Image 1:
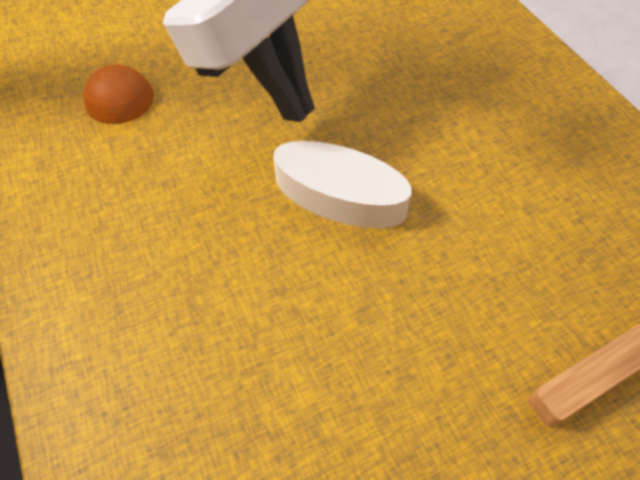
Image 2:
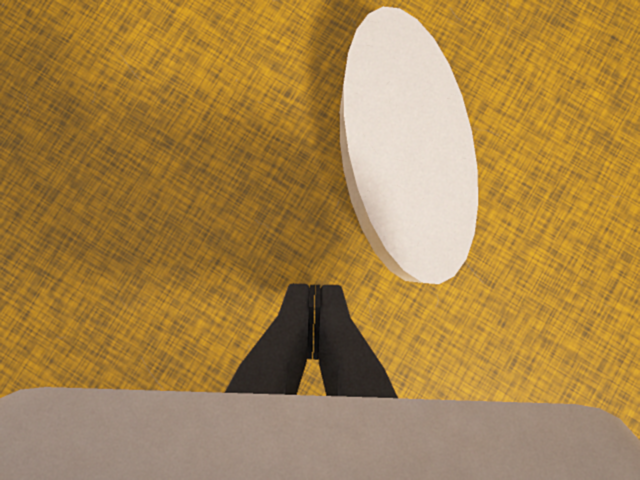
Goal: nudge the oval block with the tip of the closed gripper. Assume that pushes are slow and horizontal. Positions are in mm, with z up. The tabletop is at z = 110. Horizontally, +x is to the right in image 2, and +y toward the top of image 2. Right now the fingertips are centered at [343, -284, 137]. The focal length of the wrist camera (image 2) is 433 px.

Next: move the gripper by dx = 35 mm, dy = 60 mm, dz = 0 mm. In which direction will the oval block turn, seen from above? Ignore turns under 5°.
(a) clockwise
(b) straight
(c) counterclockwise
c

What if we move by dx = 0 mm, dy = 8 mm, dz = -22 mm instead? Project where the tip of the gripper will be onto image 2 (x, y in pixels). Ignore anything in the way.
[314, 289]

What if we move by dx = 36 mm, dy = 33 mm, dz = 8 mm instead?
[405, 228]

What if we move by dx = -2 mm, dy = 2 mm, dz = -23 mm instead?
[311, 301]

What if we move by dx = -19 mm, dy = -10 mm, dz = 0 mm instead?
[268, 333]
